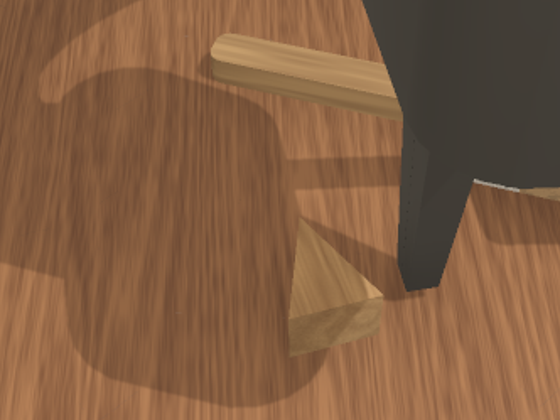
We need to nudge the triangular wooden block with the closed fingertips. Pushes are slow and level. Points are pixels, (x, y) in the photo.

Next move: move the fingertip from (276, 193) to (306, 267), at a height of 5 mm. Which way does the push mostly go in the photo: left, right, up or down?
down

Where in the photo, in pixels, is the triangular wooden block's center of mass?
(322, 296)

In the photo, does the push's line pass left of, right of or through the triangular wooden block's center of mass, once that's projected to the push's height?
Through it

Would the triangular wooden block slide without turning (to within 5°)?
Yes
